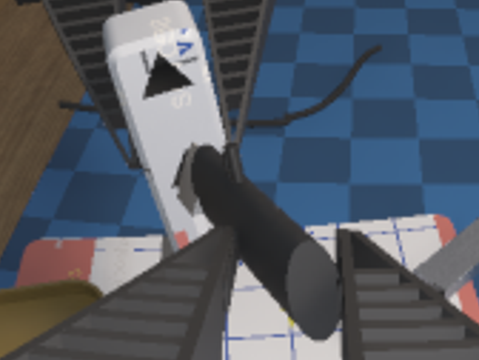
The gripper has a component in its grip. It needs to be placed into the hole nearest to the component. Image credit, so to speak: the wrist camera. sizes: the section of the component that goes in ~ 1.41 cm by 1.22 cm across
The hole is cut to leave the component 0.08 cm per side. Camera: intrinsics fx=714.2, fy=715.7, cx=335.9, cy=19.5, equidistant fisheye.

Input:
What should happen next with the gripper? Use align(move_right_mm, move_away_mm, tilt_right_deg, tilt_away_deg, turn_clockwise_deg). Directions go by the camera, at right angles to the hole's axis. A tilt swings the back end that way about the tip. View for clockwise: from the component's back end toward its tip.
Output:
align(-0.1, 3.1, -10, 17, -4)
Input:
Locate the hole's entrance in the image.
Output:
(164, 78)
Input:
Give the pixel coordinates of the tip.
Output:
(192, 162)
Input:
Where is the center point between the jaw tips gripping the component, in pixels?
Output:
(287, 242)
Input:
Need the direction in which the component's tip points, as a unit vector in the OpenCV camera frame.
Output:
[-0.47, -0.14, 0.87]
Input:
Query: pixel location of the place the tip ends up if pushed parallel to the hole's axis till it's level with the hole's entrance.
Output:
(162, 70)
